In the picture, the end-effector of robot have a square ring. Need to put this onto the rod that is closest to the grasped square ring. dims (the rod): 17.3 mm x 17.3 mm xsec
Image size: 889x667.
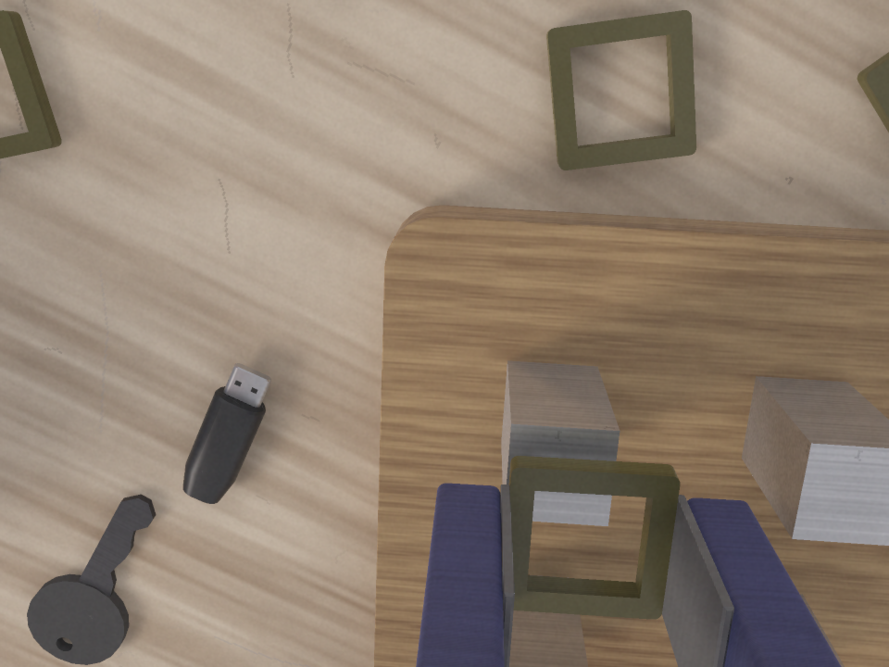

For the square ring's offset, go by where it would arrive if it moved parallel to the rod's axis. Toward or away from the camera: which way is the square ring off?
Away from the camera
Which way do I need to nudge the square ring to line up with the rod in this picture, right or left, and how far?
Left, 2.3 mm
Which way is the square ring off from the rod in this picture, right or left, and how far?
Right, 2.3 mm
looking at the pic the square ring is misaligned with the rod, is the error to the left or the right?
to the right
